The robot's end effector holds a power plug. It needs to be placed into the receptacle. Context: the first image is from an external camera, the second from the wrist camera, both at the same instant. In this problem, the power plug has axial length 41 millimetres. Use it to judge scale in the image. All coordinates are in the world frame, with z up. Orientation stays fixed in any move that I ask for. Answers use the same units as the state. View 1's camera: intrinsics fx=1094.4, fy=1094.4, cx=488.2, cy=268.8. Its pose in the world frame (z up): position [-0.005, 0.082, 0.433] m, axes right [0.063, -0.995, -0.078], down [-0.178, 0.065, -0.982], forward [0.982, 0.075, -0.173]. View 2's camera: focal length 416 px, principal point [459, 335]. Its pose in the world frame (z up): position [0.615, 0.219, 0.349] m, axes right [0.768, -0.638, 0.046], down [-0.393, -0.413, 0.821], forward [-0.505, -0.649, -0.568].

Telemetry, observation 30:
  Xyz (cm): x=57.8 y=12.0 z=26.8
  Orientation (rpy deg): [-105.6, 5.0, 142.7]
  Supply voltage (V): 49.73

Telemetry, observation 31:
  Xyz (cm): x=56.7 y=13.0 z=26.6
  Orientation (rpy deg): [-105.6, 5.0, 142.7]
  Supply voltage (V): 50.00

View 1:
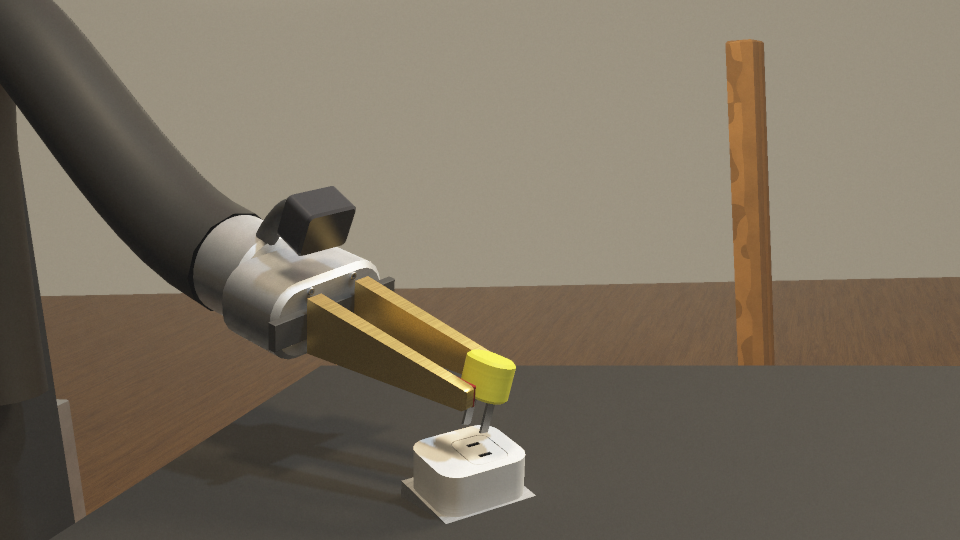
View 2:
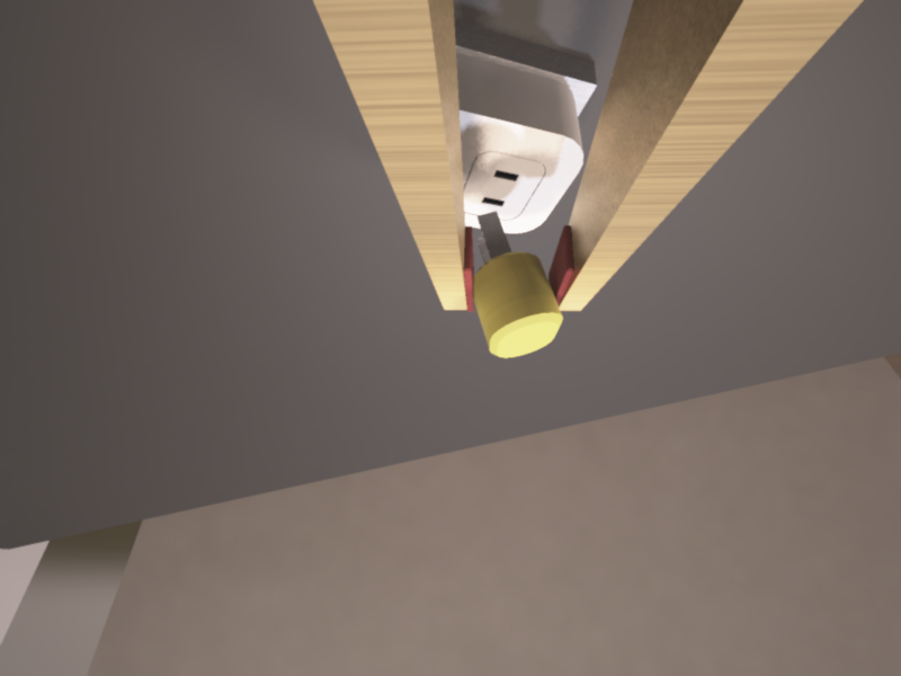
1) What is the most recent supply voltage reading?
50.00 V
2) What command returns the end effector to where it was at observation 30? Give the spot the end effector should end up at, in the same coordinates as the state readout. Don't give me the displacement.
x=57.8 y=12.0 z=26.8
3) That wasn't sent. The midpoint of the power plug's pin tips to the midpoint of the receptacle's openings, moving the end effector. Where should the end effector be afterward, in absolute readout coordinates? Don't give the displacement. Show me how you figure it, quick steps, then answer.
Now at x=56.7 y=13.0 z=26.6
Move by x=0.6 y=-0.1 z=-1.4
x: 56.7 + 0.6 = 57.3
y: 13.0 - 0.1 = 12.9
z: 26.6 - 1.4 = 25.2
Answer: x=57.3 y=12.9 z=25.2
